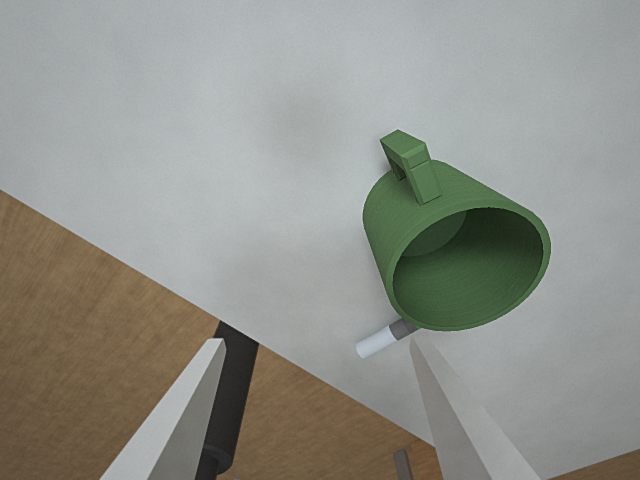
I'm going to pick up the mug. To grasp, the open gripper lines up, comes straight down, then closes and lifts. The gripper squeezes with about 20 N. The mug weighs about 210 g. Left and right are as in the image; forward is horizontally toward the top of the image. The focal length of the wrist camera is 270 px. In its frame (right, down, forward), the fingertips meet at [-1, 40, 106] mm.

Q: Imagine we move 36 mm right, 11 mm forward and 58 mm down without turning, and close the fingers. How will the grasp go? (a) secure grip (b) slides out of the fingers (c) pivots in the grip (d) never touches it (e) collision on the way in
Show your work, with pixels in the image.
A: Open fingertips: [316, 244] and [445, 243]
Their height above the table: 61 mm
Way in: clear.
The fingers overlap it by 19 mm from their tips.
Width at the pads: 6 mm
Once gripped, the pads press on it head-on.
Weight: about 210 g
Center of mass: [428, 226], 36 mm horizontally from the middle of where it's gripped
The pads can hold that.
Answer: a
